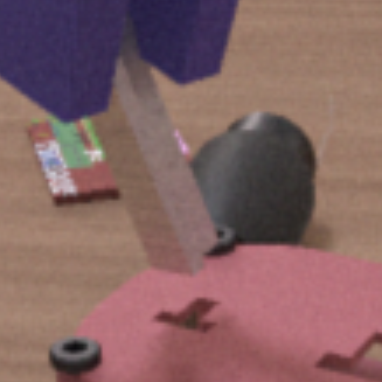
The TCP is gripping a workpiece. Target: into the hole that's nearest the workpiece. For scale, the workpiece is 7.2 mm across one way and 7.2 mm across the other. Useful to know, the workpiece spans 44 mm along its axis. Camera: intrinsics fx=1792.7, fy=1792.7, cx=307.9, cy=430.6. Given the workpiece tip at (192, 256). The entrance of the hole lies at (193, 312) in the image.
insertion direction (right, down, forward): [0.01, 0.85, 0.53]
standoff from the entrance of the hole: 8.1 mm
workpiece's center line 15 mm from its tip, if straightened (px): (187, 140)
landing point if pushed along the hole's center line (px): (195, 315)

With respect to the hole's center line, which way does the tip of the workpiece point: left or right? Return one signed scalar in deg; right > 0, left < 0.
18

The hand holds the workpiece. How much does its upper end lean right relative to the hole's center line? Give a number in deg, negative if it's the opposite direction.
-18

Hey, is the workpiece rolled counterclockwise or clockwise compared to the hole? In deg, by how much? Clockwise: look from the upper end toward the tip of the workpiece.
Unclear from this view: probably between 20° clockwise and 8° counterclockwise. A closer look or another angle would help.
